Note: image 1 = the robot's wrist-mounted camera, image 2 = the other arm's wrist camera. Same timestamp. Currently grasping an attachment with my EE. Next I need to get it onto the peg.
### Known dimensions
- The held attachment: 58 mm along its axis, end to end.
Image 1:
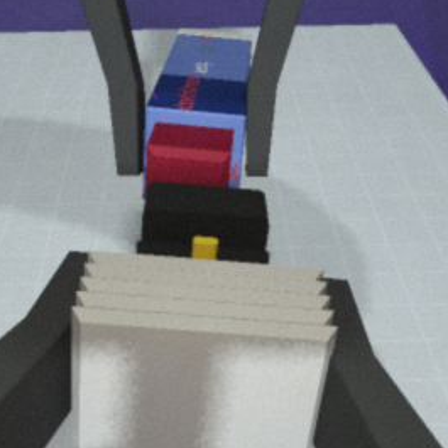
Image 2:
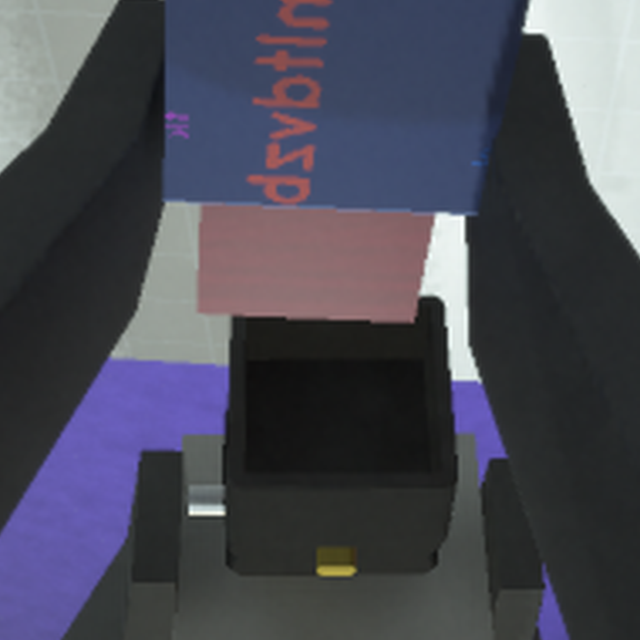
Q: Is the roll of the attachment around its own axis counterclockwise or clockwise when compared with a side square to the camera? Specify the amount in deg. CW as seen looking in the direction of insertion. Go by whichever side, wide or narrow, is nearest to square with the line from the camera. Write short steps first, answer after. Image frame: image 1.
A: Across its leading end, its midline runs from (144, 232) to (259, 242)
Square to the camera, that would run from (144, 235) to (259, 239)
So it's rolled about 3° clockwise
So: 3° clockwise
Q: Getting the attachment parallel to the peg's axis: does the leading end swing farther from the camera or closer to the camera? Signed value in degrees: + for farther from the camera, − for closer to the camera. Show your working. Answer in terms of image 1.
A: Leading end at (202, 237)
50 mm back along its center line: (198, 375)
If it were straight, that would be at (181, 369)
The difference has a component of 3.2 px farther from the camera
At about 4.87 px/mm, that's 3.2 / 4.87 = 0.7 mm
Its back end leans asin(0.7 / 50) = 1° that way, so its leading end points closer to the camera
So: +1
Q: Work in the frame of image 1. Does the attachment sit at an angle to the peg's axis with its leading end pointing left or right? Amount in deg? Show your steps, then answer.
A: Leading end at (202, 237)
50 mm back along its center line: (198, 375)
If it were straight, that would be at (181, 369)
The difference has a component of 17.2 px right
At about 6.01 px/mm, that's 17.2 / 6.01 = 2.9 mm
Its back end leans asin(2.9 / 50) = 3° that way, so its leading end points left
So: 3° left
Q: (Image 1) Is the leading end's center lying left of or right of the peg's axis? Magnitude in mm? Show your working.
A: Leading end at (202, 237), peg at (185, 191)
Gap along the axis ≈ 25.6 mm
Pushed straight on, it lands at (209, 192)
Its miss has a component of 23.4 px right
Scale that way ≈ 4.01 px/mm
Offset = 23.4 / 4.01 = 5.8 mm
So: 5.8 mm right
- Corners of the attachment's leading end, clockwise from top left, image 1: (147, 179), (266, 189), (252, 290), (142, 282)
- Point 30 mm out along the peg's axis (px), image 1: (173, 244)
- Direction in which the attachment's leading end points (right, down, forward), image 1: [0.01, -0.51, 0.86]
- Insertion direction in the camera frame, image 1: [0.06, -0.49, 0.87]
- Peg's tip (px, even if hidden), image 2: (304, 243)
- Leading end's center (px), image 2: (340, 385)
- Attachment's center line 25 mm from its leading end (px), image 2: (334, 491)
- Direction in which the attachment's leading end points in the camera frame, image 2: [0.03, -0.68, -0.73]
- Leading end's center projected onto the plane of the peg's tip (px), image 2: (362, 248)
